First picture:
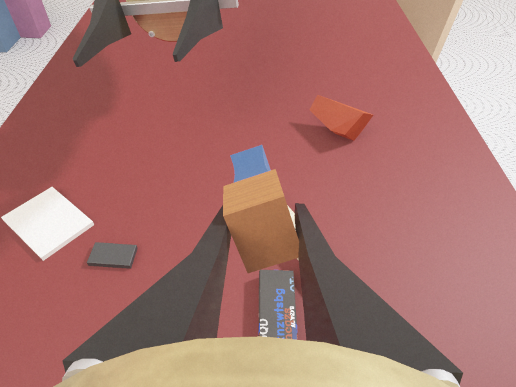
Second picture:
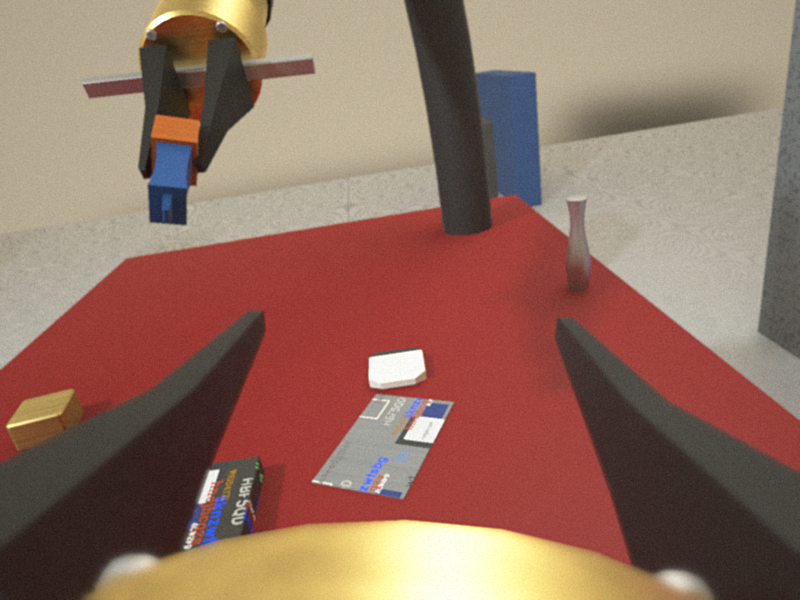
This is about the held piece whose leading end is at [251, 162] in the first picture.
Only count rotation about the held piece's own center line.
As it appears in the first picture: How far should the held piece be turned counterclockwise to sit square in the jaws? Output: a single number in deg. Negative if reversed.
-19
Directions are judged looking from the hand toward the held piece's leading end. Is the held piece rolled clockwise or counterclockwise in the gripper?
counterclockwise
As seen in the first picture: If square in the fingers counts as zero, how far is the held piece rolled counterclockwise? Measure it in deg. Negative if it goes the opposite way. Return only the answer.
+19
